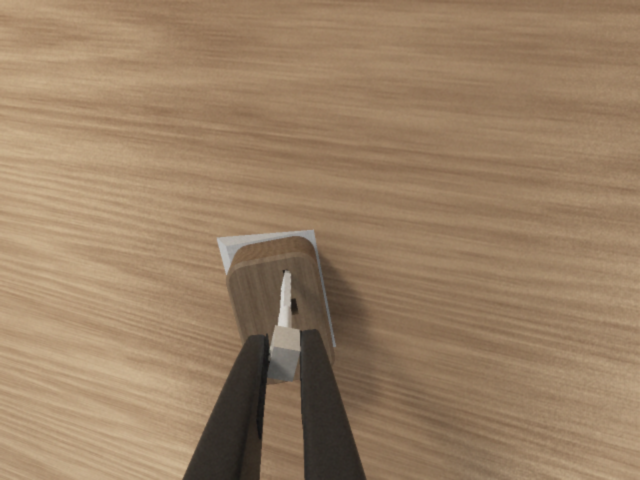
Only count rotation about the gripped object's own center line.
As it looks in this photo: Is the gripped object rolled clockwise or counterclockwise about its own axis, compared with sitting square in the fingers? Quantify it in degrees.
Clockwise, 18°
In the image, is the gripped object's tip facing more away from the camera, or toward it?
Away
